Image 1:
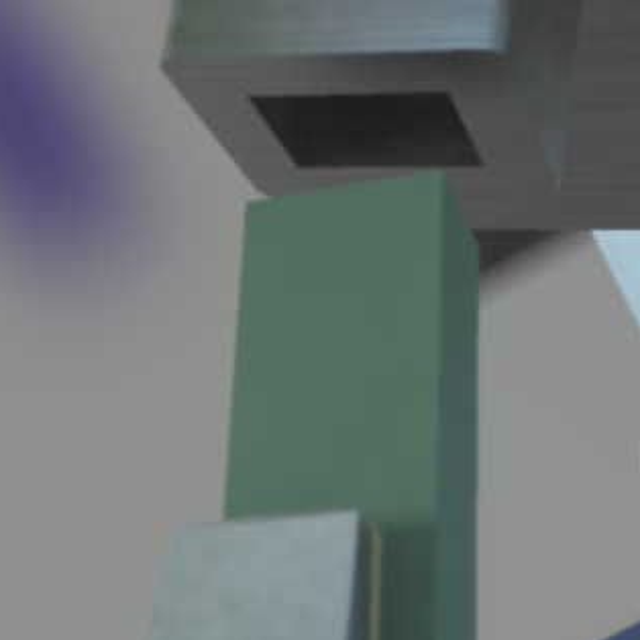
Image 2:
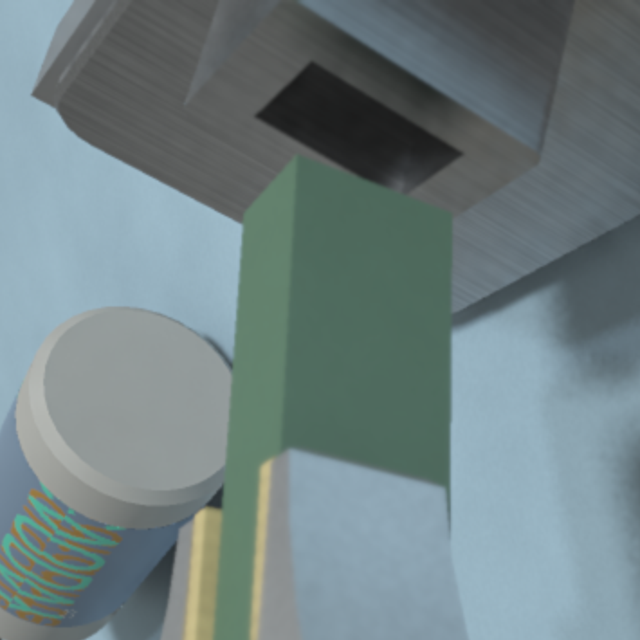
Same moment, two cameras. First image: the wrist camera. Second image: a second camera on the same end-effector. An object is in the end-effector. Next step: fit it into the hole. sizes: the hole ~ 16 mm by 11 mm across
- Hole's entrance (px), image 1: x=368, y=132
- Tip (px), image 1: x=365, y=225
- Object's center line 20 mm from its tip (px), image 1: x=355, y=462
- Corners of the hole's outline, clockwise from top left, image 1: x=246, y=96, x=448, y=91, x=484, y=166, x=297, y=167
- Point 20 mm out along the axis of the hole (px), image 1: x=329, y=375
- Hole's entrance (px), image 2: x=358, y=135
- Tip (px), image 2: x=347, y=213
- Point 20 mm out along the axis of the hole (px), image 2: x=304, y=329
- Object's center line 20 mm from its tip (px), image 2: x=339, y=420
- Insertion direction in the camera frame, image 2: [0.21, -0.92, 0.33]
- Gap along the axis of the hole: 7.8 mm
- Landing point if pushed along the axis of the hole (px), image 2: x=367, y=140
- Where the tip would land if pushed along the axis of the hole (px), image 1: x=379, y=131
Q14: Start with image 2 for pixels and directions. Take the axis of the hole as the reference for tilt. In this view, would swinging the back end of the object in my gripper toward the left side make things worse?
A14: No
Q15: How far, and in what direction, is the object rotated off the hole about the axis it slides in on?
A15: 2 degrees counterclockwise
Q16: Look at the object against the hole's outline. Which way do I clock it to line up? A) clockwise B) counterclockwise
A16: A
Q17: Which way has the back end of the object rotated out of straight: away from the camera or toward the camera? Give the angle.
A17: Toward the camera, 3°
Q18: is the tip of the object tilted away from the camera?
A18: yes
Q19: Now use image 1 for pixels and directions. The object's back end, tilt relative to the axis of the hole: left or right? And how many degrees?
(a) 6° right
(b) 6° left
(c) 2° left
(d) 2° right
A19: a
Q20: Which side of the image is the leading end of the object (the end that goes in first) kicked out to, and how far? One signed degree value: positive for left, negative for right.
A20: 6°
